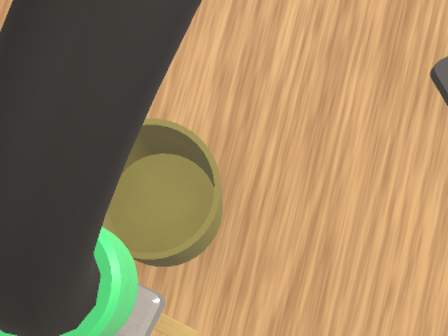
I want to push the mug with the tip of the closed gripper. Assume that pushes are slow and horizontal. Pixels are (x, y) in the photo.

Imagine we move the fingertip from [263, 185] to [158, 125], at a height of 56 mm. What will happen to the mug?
It slides, and turns counterclockwise by about 25° (seen from above).
